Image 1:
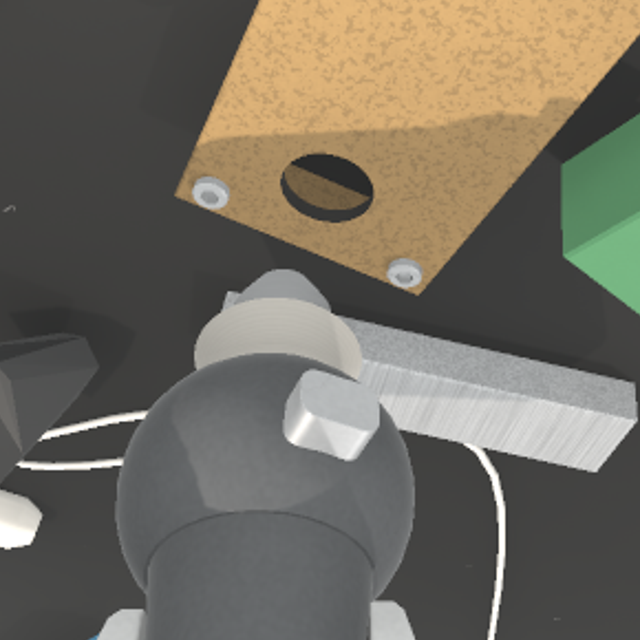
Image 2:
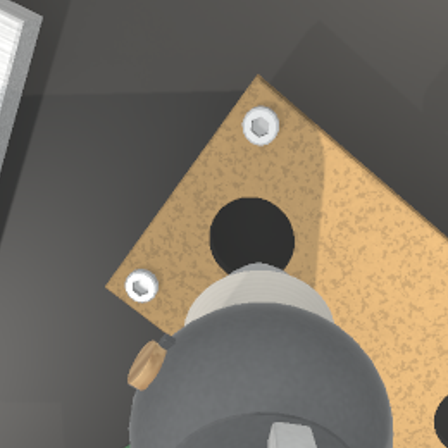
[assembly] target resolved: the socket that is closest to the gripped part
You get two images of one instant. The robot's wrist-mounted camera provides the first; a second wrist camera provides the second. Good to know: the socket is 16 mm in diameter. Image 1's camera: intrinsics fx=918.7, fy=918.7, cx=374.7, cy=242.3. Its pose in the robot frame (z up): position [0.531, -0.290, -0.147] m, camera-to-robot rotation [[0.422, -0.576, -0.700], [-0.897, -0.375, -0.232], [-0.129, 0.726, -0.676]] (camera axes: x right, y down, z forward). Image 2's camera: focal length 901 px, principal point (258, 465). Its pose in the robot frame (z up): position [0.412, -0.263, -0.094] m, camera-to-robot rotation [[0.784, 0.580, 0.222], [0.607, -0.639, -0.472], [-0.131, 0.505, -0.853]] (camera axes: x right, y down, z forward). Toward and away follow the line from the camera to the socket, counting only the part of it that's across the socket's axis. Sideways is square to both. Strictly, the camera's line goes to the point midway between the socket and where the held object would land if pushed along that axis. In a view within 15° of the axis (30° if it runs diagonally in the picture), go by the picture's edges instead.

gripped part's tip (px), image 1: (283, 292)
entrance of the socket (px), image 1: (327, 189)
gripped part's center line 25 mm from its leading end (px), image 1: (273, 422)
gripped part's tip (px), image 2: (258, 287)
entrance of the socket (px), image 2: (251, 240)
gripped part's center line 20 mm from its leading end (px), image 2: (259, 360)
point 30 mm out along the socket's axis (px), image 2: (225, 297)
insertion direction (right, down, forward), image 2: [0.13, -0.51, 0.85]
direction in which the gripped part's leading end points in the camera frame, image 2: [-0.01, -0.66, 0.75]
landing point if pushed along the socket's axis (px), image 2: (277, 238)
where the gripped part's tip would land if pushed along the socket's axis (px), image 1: (315, 168)
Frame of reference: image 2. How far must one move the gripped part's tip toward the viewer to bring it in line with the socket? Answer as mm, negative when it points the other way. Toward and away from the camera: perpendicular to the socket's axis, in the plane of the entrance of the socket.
-3
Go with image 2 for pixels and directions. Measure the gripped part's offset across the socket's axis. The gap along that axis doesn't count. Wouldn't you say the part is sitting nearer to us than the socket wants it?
Yes
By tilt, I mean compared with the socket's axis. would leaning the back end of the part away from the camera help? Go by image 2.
no
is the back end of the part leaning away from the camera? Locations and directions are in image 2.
yes
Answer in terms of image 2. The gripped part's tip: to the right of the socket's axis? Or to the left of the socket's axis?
right
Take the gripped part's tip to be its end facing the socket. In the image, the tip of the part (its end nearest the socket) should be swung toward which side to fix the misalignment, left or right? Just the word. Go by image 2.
right
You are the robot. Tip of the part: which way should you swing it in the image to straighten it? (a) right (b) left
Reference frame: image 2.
a
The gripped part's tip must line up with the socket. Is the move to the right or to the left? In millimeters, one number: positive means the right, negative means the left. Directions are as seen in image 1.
3
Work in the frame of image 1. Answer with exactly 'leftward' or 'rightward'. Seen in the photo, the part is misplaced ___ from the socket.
leftward
